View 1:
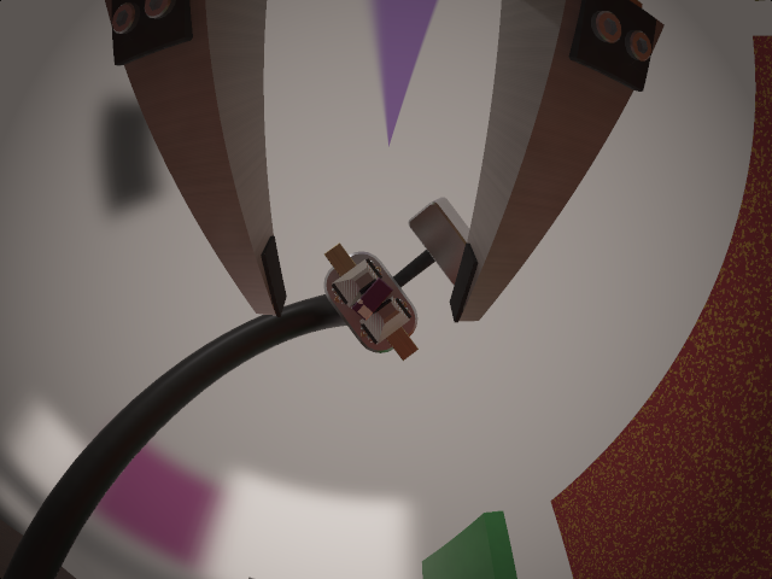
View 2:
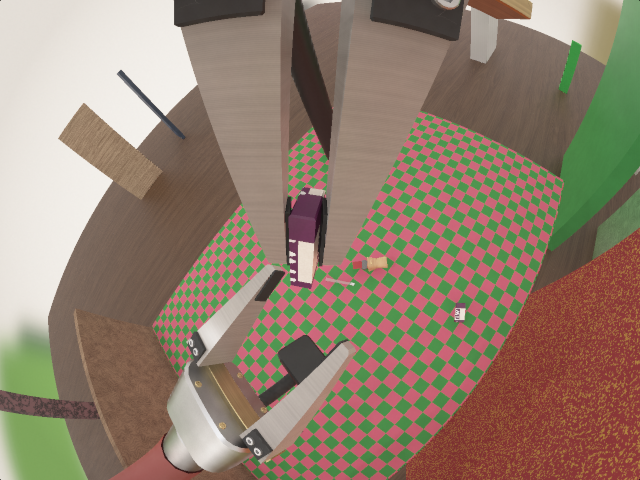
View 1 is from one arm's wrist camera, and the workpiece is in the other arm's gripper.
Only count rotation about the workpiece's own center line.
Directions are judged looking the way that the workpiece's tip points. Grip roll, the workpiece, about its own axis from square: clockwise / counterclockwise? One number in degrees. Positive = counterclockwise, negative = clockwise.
-12
